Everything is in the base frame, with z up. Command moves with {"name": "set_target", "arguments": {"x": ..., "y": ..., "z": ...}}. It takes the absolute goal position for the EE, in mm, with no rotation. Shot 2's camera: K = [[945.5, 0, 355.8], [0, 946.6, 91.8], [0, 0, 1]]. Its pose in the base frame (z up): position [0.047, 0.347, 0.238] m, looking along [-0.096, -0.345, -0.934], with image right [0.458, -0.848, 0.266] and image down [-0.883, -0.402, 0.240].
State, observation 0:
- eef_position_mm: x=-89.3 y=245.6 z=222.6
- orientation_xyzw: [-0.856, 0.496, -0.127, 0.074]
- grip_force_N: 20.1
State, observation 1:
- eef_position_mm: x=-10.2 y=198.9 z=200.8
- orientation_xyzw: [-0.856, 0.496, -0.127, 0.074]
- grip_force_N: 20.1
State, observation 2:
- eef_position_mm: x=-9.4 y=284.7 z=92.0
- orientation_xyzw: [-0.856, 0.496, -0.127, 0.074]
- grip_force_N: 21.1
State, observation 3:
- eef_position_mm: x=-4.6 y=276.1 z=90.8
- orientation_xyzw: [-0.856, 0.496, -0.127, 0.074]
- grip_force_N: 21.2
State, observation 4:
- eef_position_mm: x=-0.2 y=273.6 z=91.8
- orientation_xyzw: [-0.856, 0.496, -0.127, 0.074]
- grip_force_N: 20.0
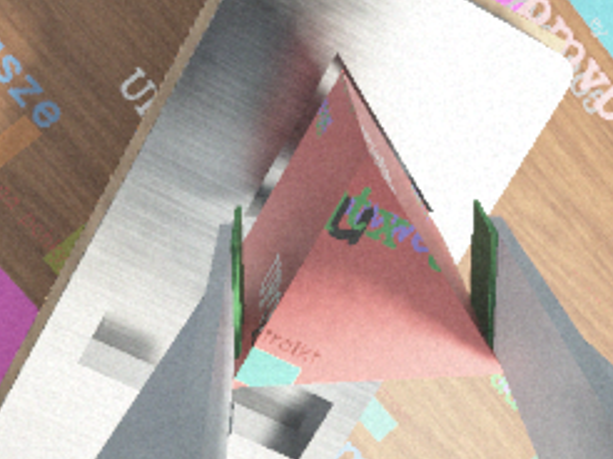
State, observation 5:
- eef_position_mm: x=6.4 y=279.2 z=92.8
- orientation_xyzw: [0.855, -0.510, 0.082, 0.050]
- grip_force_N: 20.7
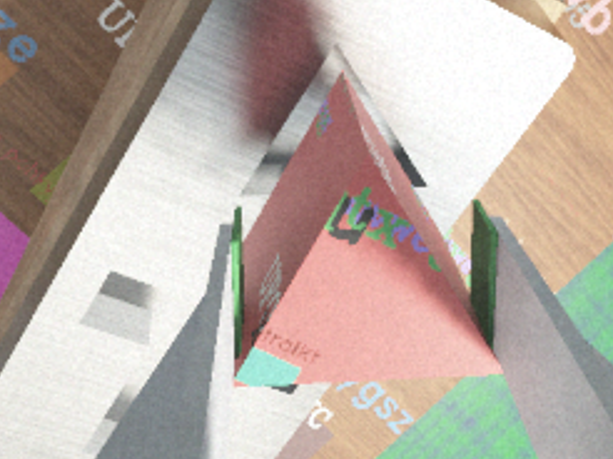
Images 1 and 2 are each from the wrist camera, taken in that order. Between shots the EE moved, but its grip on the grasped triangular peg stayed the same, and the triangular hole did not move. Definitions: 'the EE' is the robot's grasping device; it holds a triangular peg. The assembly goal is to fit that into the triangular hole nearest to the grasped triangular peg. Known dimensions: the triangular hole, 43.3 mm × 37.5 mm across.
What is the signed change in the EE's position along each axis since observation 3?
x=11.0 y=3.1 z=2.0
